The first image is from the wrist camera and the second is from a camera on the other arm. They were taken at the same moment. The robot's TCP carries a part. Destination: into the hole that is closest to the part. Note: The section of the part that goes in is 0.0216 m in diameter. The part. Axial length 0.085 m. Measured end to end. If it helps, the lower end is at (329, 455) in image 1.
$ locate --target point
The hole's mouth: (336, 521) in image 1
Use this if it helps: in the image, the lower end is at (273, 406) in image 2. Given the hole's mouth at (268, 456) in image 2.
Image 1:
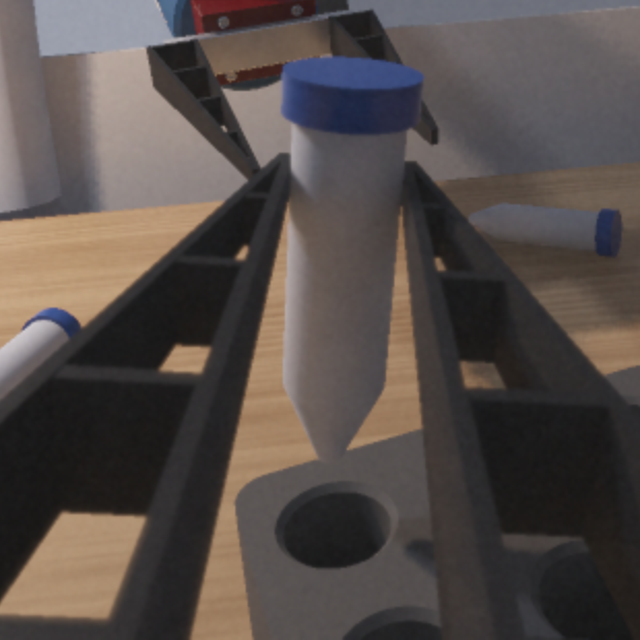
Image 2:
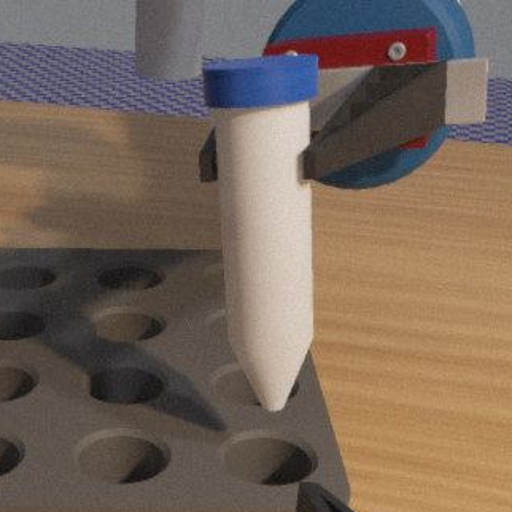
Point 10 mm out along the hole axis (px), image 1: (332, 482)
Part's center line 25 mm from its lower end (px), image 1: (335, 355)
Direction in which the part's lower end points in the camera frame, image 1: [-0.07, 0.95, 0.31]
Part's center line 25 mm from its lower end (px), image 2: (269, 316)
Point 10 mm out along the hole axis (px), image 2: (271, 425)
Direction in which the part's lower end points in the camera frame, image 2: [0.10, 0.89, 0.44]
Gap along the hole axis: 16.3 mm
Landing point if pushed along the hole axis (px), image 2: (268, 457)
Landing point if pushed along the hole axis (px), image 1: (336, 519)
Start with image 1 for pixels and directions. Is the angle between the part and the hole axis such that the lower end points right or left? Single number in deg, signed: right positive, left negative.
-8
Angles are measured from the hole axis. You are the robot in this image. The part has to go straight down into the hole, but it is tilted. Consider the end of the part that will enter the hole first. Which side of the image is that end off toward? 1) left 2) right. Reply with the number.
1
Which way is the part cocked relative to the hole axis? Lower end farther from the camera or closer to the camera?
Farther
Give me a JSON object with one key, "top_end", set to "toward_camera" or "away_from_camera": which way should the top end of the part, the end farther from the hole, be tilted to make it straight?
{"top_end": "away_from_camera"}
